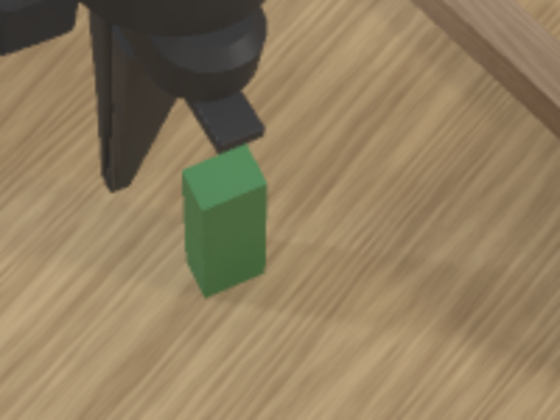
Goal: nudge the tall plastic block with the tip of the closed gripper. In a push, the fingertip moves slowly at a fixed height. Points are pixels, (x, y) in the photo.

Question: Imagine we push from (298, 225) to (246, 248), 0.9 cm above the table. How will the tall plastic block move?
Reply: It slides along with almost no turn.
